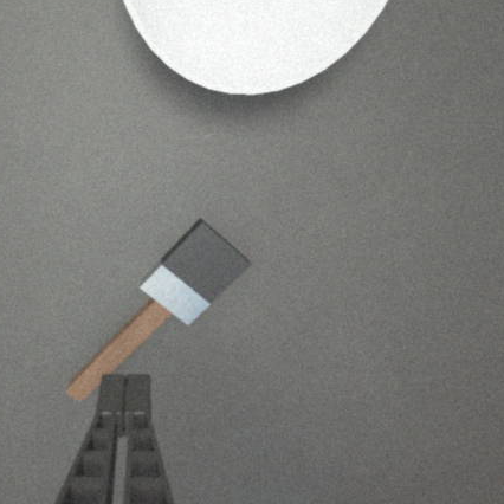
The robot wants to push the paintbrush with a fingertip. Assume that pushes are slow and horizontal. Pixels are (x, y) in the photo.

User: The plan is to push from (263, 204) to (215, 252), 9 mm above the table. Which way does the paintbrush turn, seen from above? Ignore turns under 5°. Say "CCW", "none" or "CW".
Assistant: none
